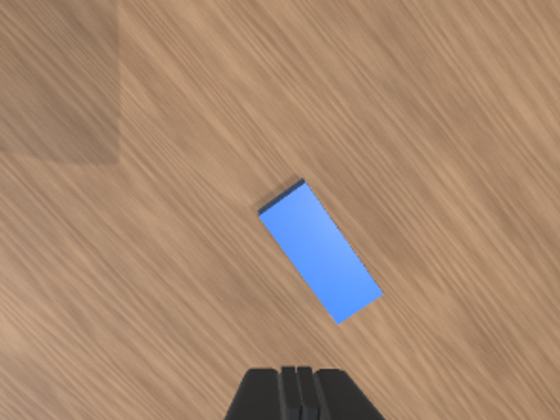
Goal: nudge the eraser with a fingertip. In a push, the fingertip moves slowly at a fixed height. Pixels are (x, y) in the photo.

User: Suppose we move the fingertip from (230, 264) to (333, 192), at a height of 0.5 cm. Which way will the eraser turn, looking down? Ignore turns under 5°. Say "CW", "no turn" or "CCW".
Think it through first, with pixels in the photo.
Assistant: In the photo, it goes mostly right.
The center of mass is at (320, 252).
The push's line passes above the center of mass.
Pushing right, above the center of mass, turns it clockwise.
Answer: CW
